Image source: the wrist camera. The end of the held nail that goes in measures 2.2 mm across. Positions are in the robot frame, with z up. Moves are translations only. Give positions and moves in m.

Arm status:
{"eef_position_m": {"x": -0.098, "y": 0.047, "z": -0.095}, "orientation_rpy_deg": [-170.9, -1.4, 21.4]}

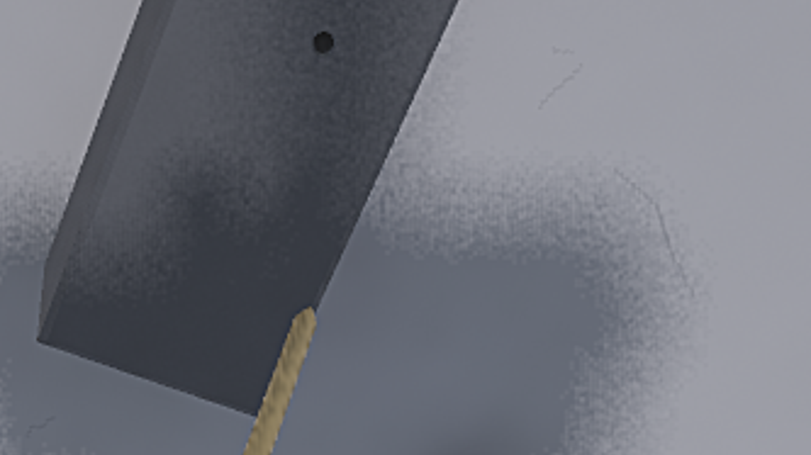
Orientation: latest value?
[-170.9, -1.4, 21.4]
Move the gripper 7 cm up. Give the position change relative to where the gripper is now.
{"x": 0.000, "y": 0.000, "z": 0.070}
